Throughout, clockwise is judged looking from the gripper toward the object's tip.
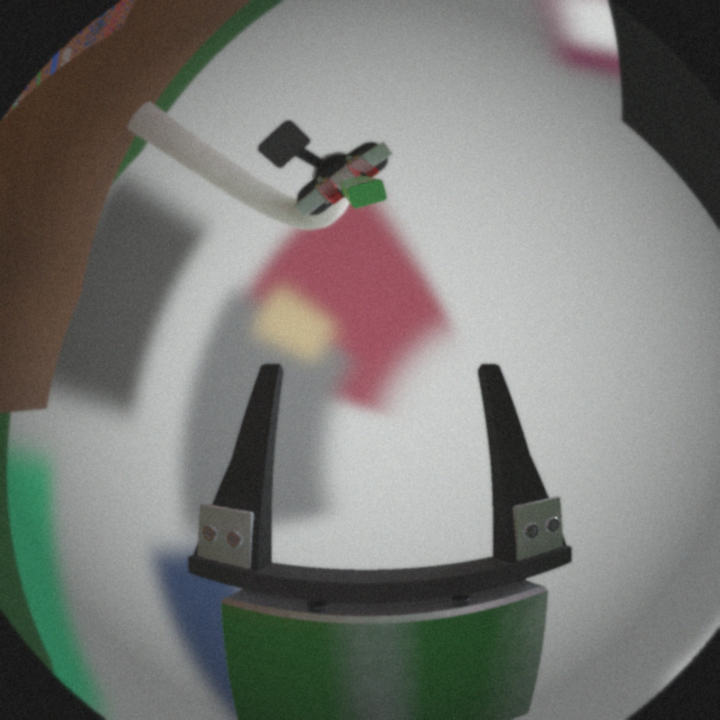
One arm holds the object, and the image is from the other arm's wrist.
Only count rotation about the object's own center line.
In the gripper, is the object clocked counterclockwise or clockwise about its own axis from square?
Counterclockwise
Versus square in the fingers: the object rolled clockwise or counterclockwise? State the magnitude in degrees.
Counterclockwise, 20°
